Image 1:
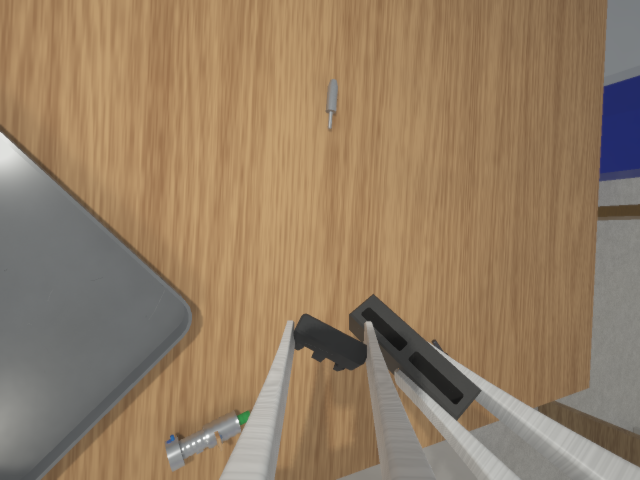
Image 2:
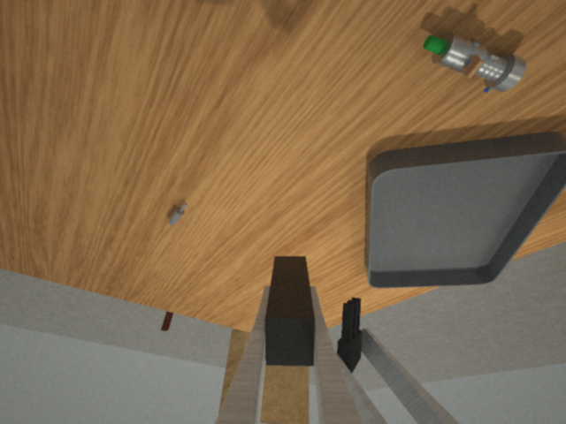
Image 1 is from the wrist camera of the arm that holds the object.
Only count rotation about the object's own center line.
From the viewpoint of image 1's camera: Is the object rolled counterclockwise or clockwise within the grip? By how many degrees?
Clockwise, 24 deg
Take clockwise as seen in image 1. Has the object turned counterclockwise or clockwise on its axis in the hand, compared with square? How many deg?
Clockwise, 24 deg
